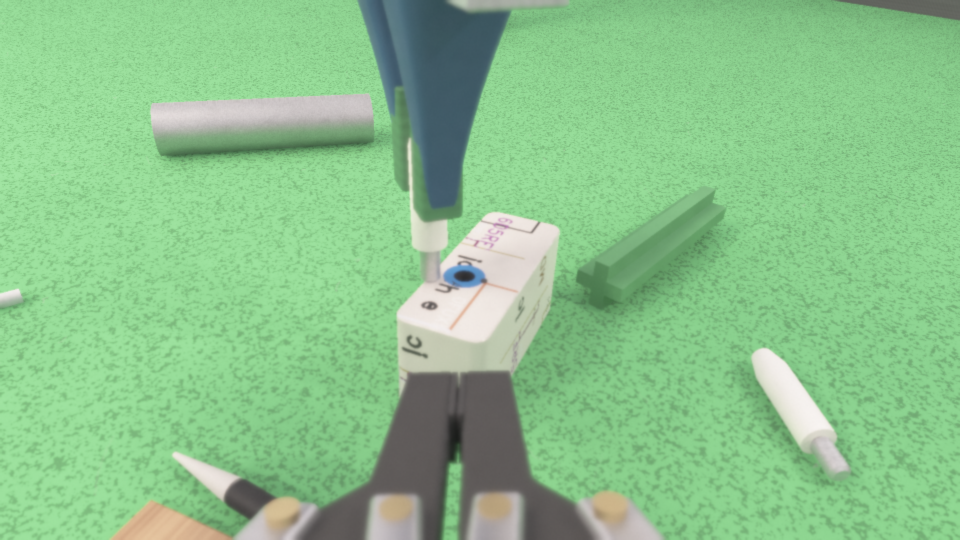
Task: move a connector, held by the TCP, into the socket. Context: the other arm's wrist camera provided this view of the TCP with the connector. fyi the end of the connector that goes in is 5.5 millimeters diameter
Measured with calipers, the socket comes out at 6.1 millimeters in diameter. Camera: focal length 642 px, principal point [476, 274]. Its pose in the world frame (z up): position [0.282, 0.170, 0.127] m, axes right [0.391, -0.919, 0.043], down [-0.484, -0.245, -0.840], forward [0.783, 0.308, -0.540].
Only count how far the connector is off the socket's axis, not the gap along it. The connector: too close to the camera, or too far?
Too close

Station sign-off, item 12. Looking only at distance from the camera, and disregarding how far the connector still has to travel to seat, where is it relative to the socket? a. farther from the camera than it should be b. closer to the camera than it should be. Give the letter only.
b

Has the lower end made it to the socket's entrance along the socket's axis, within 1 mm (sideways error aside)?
Yes

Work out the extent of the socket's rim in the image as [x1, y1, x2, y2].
[453, 270, 475, 282]

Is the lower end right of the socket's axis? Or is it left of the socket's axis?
Left

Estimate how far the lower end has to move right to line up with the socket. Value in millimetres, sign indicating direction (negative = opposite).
9.2

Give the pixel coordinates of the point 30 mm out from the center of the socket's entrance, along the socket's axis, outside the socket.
[468, 175]

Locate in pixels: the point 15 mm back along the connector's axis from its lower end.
[429, 229]

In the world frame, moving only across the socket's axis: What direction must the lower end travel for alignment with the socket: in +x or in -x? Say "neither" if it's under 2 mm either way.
+x

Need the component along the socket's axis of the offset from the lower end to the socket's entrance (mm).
0.2 mm

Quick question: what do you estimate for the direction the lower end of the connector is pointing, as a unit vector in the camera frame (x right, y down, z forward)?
[-0.02, 0.86, 0.52]

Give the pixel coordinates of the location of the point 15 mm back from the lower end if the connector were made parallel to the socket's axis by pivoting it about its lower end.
[430, 230]

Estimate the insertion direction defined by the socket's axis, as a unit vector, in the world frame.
[0.00, 0.00, -1.00]

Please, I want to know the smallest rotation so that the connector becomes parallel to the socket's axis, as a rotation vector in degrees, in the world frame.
[2, -1, 0]

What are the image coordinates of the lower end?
[430, 279]

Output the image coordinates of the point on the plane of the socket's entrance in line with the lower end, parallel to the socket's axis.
[430, 279]

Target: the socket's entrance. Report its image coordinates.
[464, 276]

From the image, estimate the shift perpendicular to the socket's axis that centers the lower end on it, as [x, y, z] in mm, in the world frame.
[5.8, -7.5, 0.0]

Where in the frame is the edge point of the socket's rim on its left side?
[453, 275]

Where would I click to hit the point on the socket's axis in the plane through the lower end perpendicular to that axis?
[464, 275]
